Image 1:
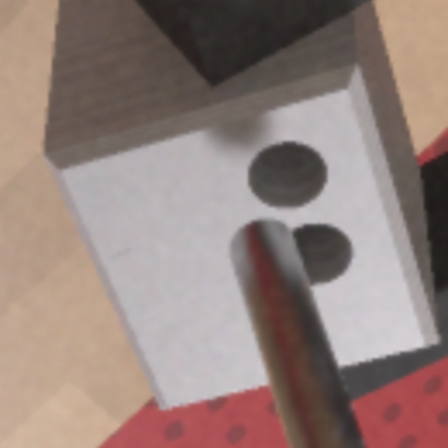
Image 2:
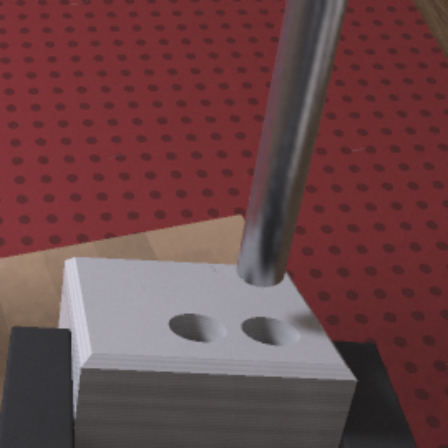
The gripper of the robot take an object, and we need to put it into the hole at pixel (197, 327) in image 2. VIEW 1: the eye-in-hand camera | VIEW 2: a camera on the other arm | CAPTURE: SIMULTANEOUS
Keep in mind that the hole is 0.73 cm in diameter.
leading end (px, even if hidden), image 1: (259, 241)
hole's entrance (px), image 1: (314, 254)
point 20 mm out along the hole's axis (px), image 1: (321, 398)
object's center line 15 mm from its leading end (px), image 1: (295, 351)
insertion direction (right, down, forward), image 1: [0.03, -0.78, 0.63]
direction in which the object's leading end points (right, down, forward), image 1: [-0.17, -0.77, 0.62]
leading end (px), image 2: (259, 276)
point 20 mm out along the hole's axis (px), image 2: (224, 179)
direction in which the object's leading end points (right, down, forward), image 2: [0.01, 0.79, 0.62]
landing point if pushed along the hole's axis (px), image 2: (250, 318)
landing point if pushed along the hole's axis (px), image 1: (258, 200)

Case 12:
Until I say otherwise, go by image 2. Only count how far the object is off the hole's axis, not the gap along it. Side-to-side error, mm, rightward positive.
6.3 mm

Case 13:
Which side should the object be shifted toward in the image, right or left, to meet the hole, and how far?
Left, 6.3 mm

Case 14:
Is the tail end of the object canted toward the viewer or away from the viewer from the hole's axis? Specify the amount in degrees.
11.2° toward

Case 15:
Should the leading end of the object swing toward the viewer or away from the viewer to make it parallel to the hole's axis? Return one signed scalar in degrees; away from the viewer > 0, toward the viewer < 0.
-11.2

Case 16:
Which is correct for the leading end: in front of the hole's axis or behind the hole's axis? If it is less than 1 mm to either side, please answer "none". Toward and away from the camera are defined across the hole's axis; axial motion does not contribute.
behind

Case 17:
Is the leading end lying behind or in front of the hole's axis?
behind

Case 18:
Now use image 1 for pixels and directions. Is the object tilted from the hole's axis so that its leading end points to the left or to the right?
left

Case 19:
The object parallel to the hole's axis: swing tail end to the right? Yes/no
no
